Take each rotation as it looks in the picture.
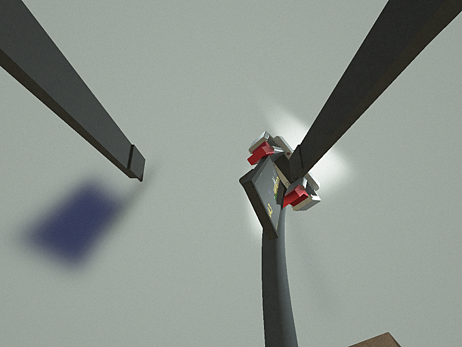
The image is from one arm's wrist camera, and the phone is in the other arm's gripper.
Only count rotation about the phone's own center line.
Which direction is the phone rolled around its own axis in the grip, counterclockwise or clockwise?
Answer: Clockwise
